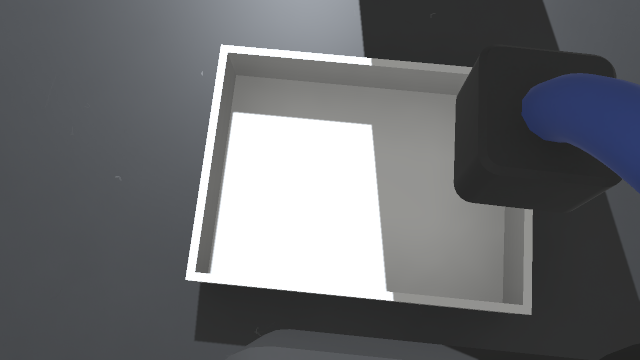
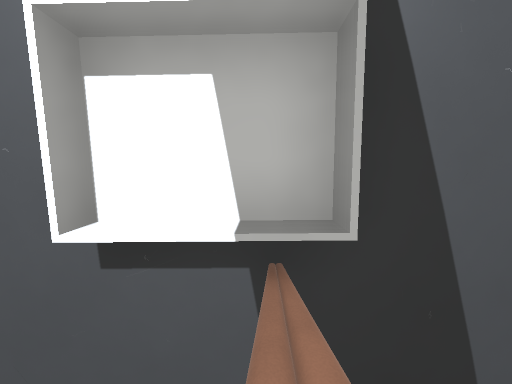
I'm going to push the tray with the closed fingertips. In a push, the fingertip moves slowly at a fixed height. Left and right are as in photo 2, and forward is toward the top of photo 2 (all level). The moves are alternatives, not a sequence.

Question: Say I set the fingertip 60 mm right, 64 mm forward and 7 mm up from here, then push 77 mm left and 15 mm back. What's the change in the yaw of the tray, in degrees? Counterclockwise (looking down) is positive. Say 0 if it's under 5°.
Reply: -19

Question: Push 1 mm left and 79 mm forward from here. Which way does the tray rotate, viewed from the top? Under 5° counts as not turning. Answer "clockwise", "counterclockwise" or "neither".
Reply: counterclockwise

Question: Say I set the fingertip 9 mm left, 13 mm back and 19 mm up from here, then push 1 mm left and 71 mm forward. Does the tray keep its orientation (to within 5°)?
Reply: No.

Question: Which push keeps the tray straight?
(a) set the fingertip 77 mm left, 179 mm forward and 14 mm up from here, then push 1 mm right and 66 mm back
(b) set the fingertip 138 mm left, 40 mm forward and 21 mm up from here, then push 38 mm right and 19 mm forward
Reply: (b)

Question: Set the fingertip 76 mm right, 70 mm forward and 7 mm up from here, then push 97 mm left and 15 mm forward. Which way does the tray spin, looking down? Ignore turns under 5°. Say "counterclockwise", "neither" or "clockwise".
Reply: neither

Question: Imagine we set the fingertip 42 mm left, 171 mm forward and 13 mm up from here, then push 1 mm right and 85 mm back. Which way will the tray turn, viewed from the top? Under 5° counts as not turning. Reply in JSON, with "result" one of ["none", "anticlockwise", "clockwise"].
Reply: {"result": "none"}

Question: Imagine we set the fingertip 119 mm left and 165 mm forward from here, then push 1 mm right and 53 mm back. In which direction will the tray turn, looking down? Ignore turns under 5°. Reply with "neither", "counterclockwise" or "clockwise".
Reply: counterclockwise

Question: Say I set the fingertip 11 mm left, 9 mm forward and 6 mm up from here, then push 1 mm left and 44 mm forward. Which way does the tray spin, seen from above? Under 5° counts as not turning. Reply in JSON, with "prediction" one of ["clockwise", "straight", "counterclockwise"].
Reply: {"prediction": "counterclockwise"}

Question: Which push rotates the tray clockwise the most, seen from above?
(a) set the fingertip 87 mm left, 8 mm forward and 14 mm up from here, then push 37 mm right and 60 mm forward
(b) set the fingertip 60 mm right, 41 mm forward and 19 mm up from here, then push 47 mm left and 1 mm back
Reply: (b)

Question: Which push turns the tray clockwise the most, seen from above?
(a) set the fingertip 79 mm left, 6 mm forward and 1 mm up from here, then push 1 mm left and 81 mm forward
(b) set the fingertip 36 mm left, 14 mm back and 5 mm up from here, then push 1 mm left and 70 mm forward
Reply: (a)
